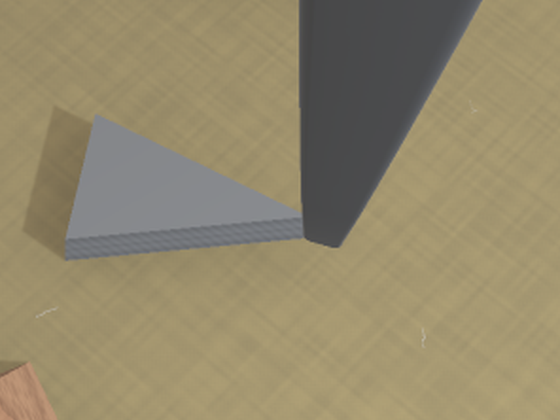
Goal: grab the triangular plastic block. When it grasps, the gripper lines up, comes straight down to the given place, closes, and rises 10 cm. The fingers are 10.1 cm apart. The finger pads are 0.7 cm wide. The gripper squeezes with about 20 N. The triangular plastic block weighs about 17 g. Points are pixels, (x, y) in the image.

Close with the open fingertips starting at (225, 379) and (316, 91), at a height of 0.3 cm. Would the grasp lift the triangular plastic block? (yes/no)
yes
